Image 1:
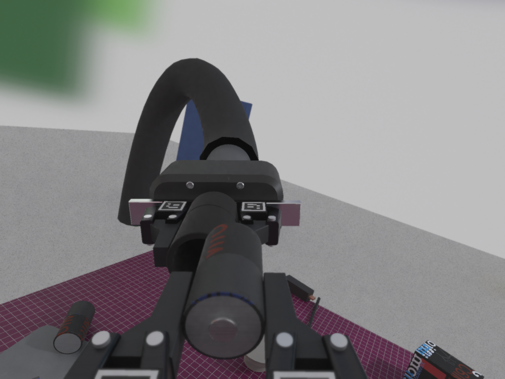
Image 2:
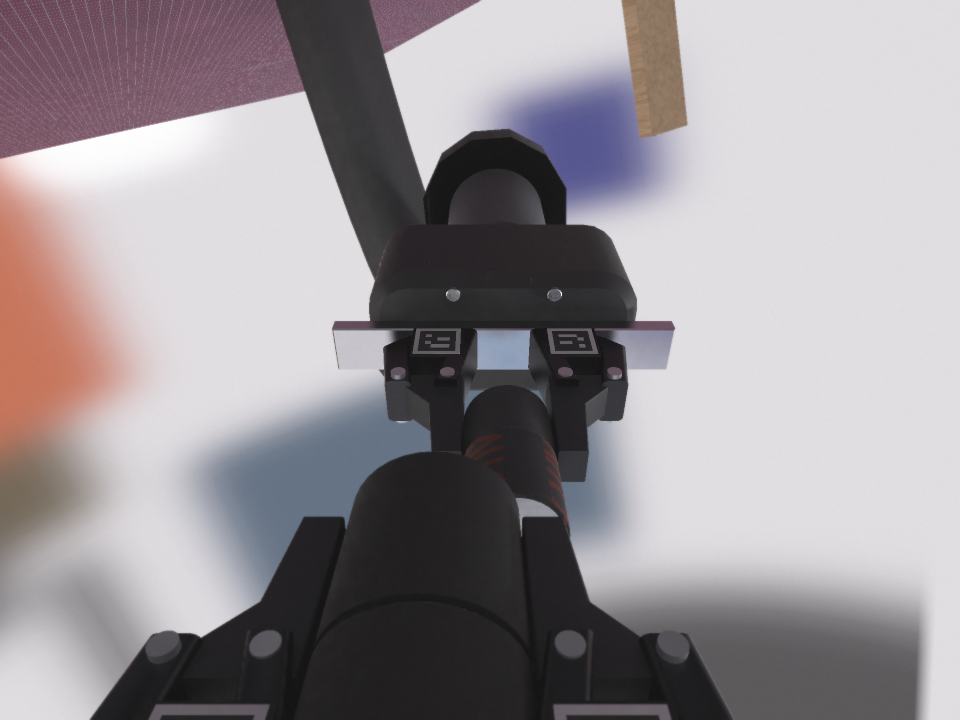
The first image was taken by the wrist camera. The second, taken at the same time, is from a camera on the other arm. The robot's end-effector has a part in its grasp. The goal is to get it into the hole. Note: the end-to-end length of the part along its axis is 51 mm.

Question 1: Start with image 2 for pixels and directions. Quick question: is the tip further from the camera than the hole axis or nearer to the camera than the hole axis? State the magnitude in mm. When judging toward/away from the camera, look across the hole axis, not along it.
Further, 14.6 mm

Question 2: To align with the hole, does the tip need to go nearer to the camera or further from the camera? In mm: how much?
Nearer, 14.6 mm

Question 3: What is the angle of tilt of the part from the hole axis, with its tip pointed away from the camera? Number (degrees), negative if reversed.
0
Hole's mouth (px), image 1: [200, 263]
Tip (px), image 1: [233, 248]
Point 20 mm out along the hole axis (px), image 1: [193, 288]
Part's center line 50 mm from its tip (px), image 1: [223, 328]
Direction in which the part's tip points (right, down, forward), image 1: [0.01, -0.32, 0.95]
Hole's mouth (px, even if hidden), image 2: [436, 519]
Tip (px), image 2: [514, 537]
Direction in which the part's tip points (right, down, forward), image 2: [0.00, 0.45, -0.89]
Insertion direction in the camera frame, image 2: [0.00, 0.45, -0.89]
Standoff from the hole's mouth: 10.4 mm
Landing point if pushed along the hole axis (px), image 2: [516, 571]
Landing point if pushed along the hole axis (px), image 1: [234, 237]
